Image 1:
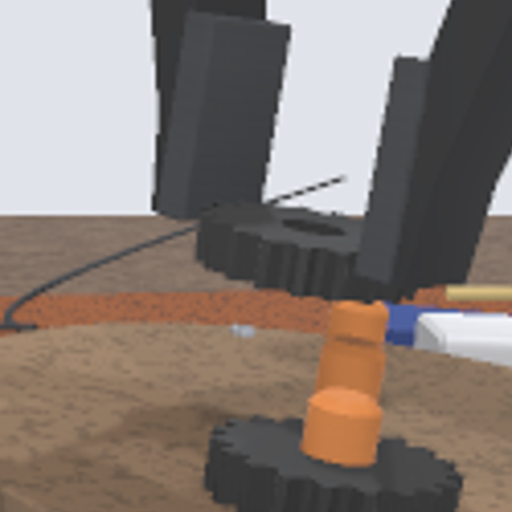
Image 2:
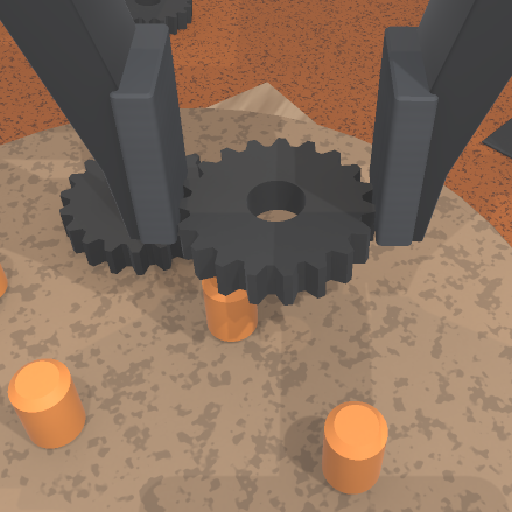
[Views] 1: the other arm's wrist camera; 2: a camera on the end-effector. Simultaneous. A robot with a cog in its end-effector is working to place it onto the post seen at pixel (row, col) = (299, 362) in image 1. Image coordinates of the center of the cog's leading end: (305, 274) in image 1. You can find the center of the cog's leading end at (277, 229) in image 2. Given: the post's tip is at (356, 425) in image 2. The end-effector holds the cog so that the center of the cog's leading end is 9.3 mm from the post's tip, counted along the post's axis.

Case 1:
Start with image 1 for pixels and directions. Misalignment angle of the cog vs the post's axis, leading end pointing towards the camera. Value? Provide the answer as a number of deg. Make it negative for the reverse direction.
-2

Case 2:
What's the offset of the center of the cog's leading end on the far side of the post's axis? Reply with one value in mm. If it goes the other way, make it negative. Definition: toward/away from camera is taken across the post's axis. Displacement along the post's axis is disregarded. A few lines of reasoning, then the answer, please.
Image 1: leading end at (305, 274), post at (362, 299)
Image 2: leading end at (277, 229), post at (356, 425)
Let g be the gap along the axis, d the offset away from image 1's camera, and s the offset to the right in image 1
s ≈ -10.7 mm
In image 1 it looks 2.5 mm out along the axis: 0.98 g + 0.18 d = 2.5
In image 2 it looks -20.8 mm across the axis (right is positive): 0.74 d - 0.68 s = -20.8
Solving: g = 9.5 mm, d = -37.9 mm
=> -37.9

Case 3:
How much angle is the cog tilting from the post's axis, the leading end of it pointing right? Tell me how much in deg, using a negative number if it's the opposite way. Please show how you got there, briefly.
Leading end at (305, 274)
10 mm back along its center line: (315, 215)
If it were straight, that would be at (316, 215)
The difference has a component of 0.4 px left
At about 6.03 px/mm, that's 0.4 / 6.03 = 0.1 mm
Its back end leans asin(0.1 / 10) = 1° that way, so its leading end points right
=> 1

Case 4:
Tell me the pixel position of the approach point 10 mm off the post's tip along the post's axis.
(372, 247)

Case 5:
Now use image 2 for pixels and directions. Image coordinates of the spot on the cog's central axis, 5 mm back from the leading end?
(276, 211)

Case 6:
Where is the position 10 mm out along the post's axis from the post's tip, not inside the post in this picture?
(360, 395)

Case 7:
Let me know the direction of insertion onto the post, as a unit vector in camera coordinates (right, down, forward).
[-0.01, 0.70, 0.72]

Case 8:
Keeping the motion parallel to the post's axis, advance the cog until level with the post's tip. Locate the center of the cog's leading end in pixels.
(277, 260)

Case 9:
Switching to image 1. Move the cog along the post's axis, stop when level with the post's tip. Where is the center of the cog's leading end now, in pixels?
(296, 327)
